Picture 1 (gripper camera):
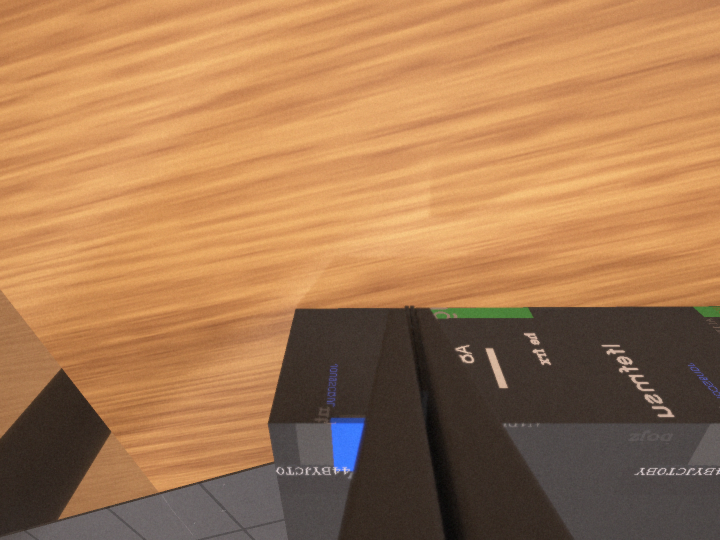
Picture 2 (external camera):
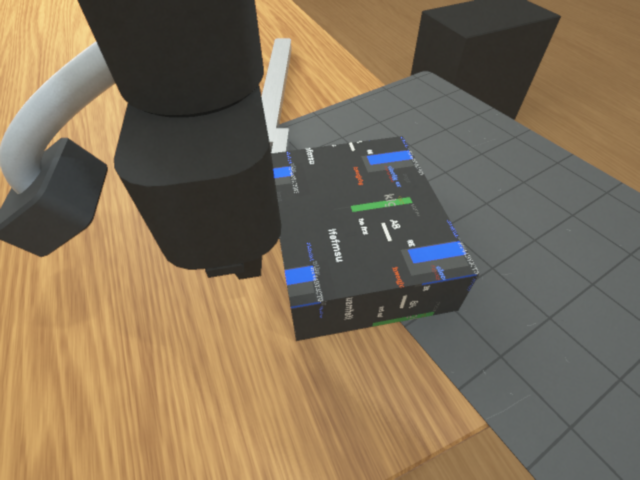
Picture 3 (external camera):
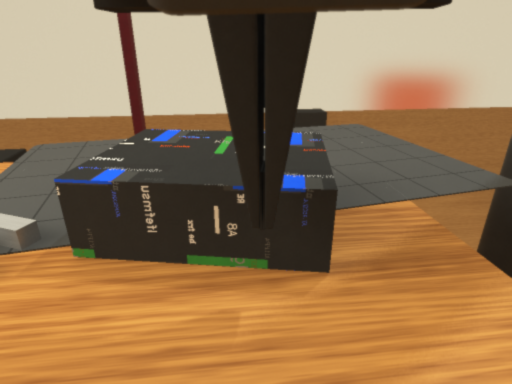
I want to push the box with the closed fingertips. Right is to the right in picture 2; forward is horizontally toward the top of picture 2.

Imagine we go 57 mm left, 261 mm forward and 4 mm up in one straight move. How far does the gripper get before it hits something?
All the way
